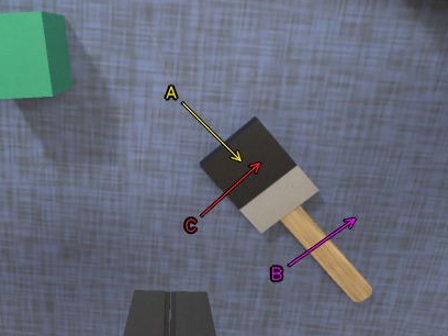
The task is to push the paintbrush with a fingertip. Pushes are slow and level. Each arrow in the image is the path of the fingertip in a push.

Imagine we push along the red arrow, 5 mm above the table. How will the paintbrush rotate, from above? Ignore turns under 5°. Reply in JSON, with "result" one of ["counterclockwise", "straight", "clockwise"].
{"result": "clockwise"}
